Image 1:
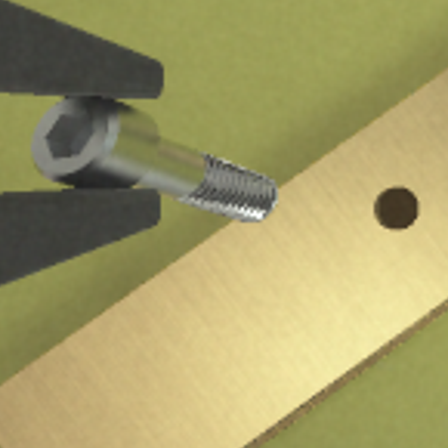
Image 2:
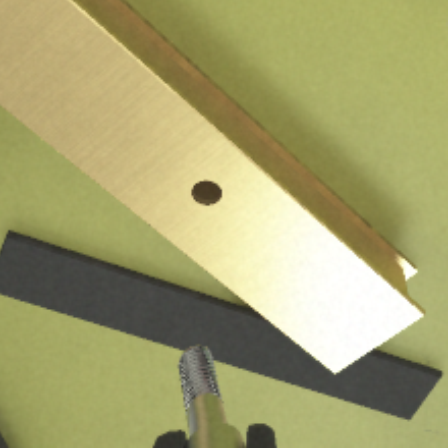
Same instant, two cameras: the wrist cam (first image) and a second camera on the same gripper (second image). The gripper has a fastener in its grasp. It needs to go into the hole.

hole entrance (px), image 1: (396, 208)
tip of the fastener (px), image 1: (257, 199)
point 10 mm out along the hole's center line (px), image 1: (371, 212)
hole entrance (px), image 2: (206, 193)
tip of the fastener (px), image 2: (195, 360)
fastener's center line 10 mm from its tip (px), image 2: (202, 401)
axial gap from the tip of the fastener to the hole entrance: 4.38 cm
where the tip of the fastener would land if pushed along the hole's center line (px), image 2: (222, 192)
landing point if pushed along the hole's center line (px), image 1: (397, 186)

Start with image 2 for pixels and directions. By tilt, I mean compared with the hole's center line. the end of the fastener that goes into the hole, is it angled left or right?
left

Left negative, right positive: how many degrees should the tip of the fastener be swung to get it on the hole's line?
13°

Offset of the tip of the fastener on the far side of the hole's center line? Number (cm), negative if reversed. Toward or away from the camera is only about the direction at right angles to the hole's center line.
-0.09

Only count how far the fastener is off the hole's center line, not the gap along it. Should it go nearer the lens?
No

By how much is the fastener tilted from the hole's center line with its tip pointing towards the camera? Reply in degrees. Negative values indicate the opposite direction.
-17

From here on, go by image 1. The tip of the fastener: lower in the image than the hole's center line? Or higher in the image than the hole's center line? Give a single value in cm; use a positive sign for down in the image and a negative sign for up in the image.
-0.35

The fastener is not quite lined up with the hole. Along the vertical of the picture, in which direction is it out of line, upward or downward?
Upward

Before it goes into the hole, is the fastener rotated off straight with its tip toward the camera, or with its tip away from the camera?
It's rotated with its tip toward the camera.

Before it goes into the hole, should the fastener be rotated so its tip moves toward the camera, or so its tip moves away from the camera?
It should be rotated so its tip moves away from the camera.
